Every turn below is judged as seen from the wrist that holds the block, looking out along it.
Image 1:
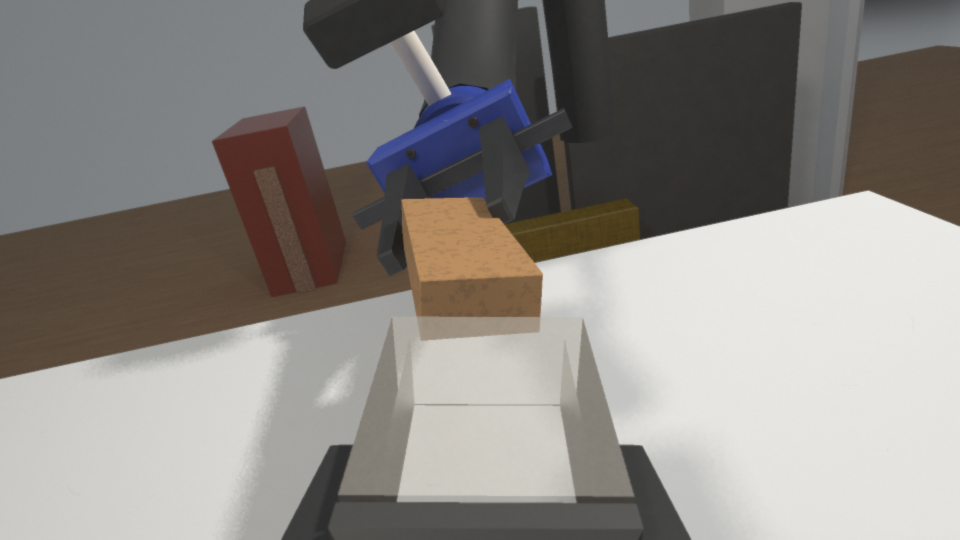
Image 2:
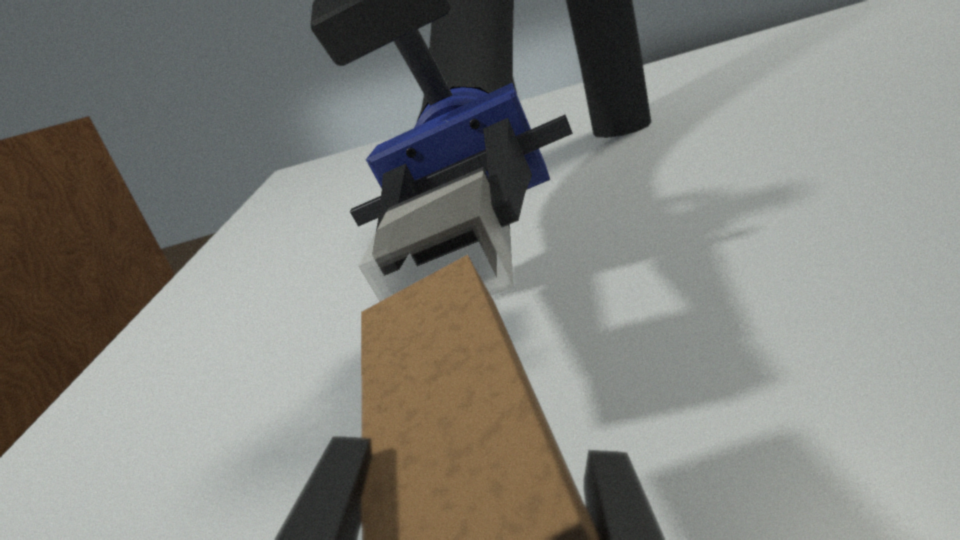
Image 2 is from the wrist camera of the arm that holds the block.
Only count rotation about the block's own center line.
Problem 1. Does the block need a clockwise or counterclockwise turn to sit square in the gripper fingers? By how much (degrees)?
Clockwise, 28.5°
